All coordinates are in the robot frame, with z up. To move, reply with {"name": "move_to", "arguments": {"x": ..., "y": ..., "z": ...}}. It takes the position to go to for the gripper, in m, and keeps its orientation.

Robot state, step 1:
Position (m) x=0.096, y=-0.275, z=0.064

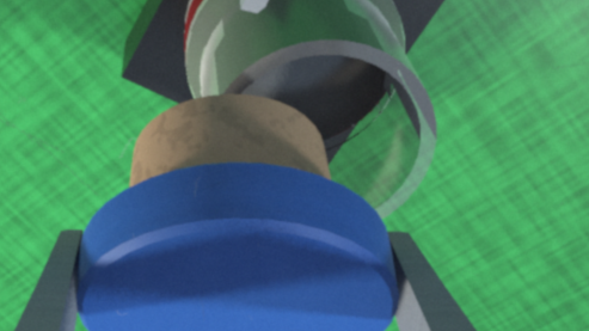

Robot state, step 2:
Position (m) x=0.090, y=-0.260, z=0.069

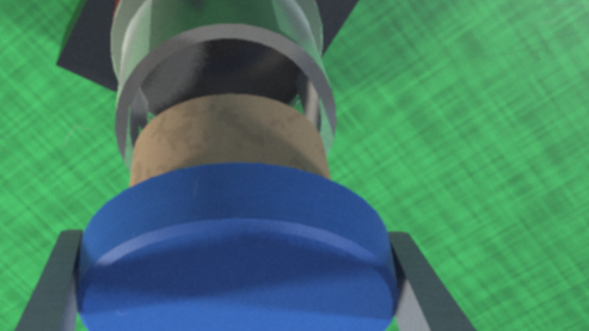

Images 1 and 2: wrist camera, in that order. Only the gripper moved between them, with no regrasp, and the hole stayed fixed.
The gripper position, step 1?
x=0.096, y=-0.275, z=0.064
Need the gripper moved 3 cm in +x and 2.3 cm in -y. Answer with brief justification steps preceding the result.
Now at x=0.090, y=-0.260, z=0.069
Move by x=0.030, y=-0.023, z=0.000
x: 0.090 + 0.030 = 0.120
y: -0.260 - 0.023 = -0.283
z: 0.069 + 0.000 = 0.069
Answer: {"name": "move_to", "arguments": {"x": 0.120, "y": -0.283, "z": 0.069}}
